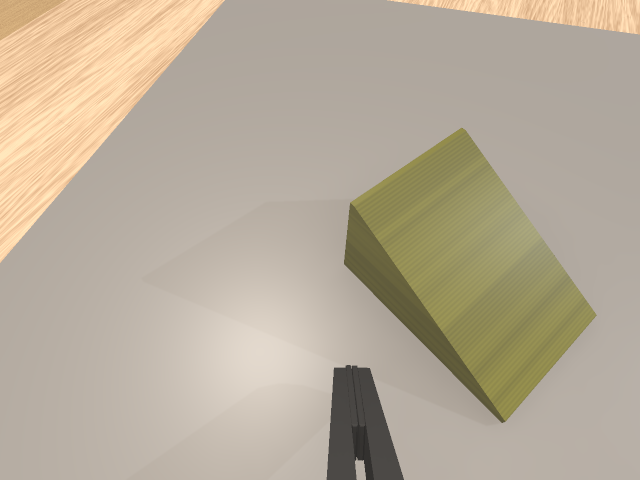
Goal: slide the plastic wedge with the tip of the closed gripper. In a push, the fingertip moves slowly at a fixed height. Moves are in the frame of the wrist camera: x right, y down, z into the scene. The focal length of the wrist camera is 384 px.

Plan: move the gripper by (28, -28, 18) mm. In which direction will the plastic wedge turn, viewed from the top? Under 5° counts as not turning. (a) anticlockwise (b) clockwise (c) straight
c

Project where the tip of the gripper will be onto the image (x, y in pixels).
(419, 289)

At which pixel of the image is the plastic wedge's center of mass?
(450, 253)

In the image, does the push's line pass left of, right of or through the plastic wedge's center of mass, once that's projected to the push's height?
Through it
